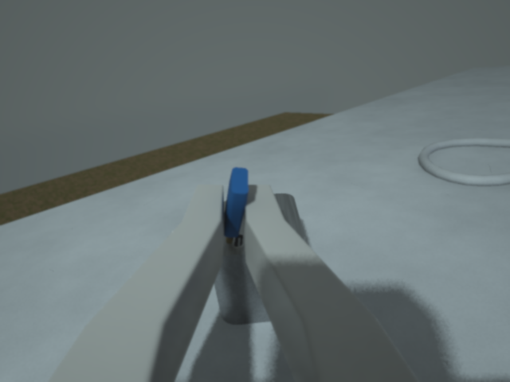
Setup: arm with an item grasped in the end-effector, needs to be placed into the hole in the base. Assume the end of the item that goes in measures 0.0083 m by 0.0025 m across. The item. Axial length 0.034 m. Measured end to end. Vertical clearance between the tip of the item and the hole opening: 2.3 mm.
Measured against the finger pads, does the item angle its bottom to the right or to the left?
Left

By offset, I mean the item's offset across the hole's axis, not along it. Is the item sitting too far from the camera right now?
Yes

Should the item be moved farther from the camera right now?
No

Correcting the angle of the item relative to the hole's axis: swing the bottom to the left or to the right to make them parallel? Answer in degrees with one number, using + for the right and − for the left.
10

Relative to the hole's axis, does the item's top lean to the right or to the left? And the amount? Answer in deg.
10° right

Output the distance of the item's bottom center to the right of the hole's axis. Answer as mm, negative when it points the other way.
-2.9

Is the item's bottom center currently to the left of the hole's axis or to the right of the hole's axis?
Left

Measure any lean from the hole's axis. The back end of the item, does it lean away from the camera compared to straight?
No

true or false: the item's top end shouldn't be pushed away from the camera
false

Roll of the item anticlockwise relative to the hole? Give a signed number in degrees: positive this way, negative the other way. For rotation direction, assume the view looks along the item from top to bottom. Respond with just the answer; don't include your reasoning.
1
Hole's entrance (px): (238, 240)
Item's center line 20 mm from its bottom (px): (235, 205)
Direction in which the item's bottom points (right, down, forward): [-0.15, 0.57, 0.81]
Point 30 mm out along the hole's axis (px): (225, 163)
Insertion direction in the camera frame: [0.13, 0.92, 0.37]
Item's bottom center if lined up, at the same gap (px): (237, 235)
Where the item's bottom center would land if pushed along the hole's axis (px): (230, 239)
